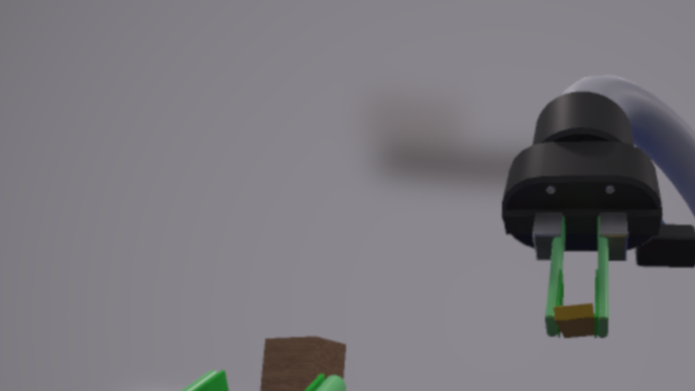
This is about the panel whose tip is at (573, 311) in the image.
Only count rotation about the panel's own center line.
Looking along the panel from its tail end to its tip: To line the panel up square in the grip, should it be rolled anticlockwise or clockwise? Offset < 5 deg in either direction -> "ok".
anticlockwise
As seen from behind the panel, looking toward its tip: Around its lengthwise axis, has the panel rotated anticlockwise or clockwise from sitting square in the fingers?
clockwise
